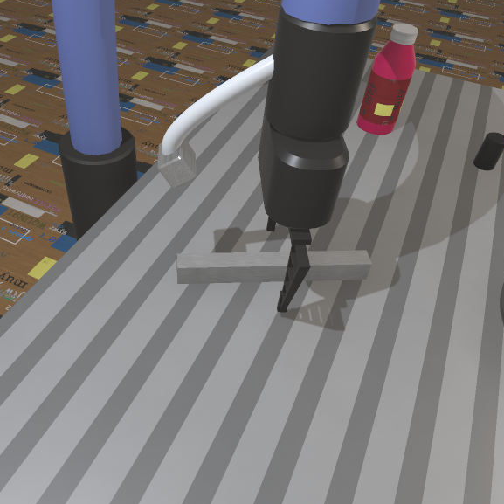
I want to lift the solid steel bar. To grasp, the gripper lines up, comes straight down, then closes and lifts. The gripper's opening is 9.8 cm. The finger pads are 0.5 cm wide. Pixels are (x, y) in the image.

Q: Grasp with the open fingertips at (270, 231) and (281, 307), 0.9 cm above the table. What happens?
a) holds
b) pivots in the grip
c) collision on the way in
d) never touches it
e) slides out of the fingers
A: a
